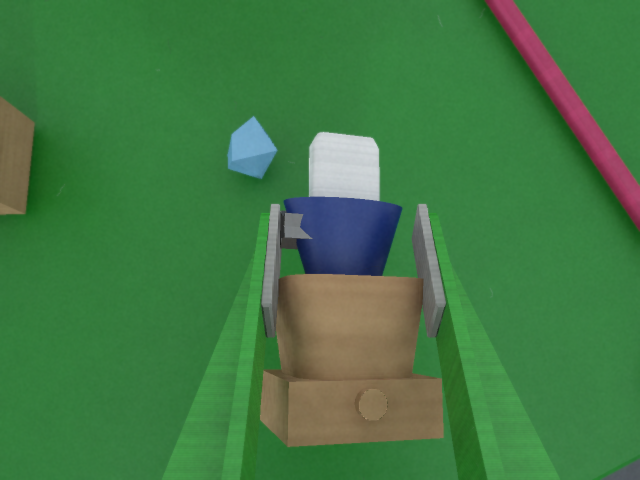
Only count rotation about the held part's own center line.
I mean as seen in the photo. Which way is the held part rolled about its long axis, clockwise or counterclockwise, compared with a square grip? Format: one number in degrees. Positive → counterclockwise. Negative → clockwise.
-17
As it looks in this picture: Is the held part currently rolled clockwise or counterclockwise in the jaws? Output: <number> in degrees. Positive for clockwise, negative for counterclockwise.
17
